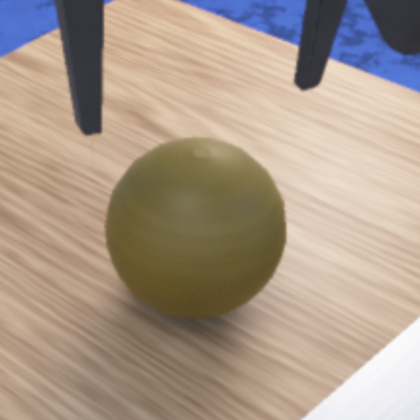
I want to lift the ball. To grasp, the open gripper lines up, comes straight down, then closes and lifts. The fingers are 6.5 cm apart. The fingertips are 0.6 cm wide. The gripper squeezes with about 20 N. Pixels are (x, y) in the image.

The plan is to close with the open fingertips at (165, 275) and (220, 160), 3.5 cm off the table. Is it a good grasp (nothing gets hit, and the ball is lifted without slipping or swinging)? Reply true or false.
true
